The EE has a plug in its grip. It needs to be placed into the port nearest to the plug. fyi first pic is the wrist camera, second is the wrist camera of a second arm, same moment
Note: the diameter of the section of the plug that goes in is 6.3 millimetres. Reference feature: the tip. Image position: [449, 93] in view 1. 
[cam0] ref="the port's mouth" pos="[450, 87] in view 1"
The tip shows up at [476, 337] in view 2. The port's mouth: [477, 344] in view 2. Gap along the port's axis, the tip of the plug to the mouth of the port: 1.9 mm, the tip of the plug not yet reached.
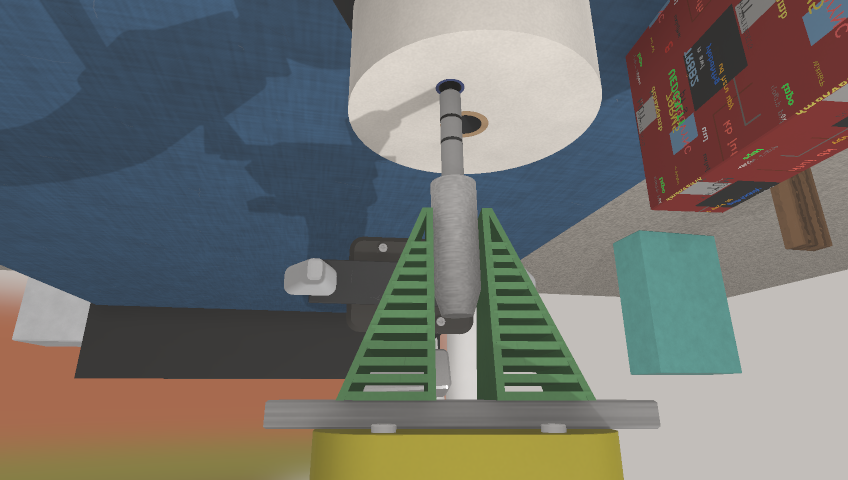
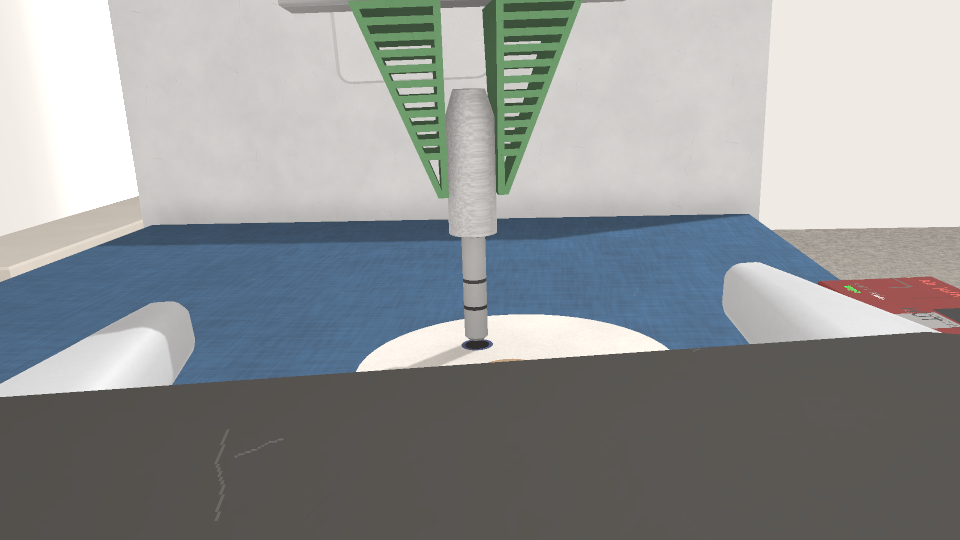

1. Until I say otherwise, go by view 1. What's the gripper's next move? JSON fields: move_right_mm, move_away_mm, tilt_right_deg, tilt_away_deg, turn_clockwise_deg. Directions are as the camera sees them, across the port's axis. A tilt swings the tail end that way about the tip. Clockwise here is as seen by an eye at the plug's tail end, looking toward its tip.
{"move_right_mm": 0.1, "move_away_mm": 0.1, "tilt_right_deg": 0, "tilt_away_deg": 0, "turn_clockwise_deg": 0}
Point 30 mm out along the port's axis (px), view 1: [452, 178]
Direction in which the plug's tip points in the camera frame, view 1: [-0.01, -0.95, 0.30]
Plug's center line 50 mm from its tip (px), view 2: [470, 156]
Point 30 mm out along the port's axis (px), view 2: [472, 239]
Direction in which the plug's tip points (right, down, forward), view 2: [0.03, 0.96, 0.26]
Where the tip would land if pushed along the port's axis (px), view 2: [476, 344]
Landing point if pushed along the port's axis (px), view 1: [449, 87]
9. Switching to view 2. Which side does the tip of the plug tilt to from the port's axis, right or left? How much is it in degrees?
Left, 1°
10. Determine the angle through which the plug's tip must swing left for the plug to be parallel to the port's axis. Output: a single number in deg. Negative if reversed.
-1
